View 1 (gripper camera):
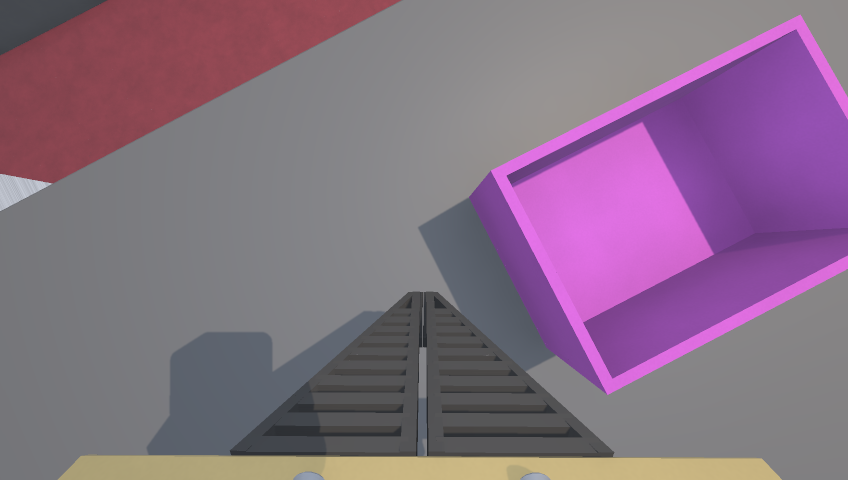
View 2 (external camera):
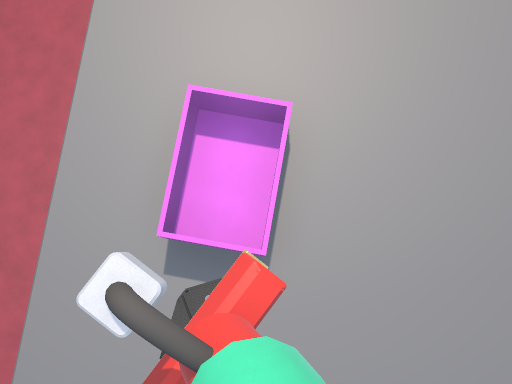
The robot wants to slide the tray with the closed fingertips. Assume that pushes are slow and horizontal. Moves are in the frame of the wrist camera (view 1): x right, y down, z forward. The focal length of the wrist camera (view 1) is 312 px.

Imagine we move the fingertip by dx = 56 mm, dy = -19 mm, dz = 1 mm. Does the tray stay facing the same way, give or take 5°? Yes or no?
Yes

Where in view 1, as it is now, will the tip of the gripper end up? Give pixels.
(578, 243)

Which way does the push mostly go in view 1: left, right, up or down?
right

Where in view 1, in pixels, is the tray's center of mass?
(641, 211)

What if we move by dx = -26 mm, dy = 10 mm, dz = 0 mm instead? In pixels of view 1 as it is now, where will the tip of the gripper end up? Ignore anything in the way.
(349, 325)

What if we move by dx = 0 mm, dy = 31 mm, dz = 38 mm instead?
(423, 347)
